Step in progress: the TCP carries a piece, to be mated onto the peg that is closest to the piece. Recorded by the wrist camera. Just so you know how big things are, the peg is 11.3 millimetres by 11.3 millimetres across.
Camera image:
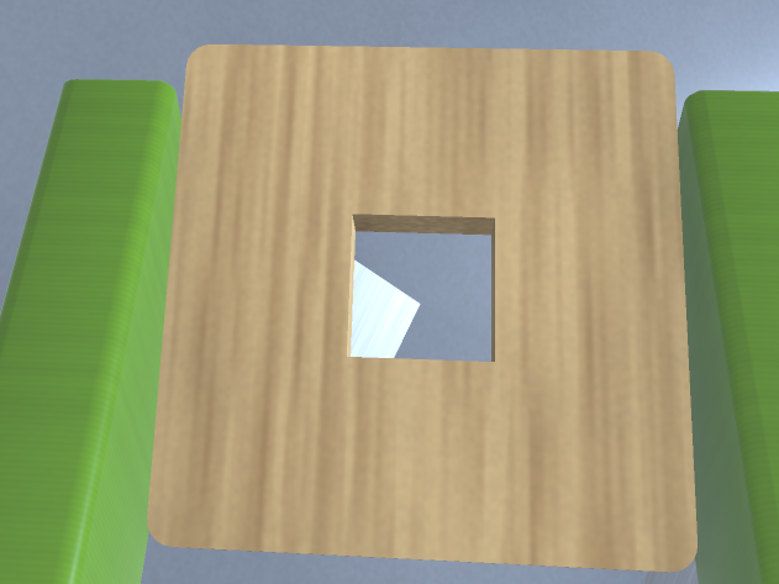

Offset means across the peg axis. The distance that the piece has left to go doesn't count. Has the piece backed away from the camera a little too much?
No
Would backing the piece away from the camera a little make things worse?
No
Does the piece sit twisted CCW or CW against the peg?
It sits twisted 26° CCW.
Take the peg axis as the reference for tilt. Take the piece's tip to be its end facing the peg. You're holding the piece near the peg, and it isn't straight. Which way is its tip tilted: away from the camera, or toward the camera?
away
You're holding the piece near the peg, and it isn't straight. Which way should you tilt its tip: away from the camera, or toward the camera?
toward
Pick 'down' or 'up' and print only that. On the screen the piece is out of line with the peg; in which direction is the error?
up
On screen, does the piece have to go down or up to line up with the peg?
Down
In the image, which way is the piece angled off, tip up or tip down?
Tip down
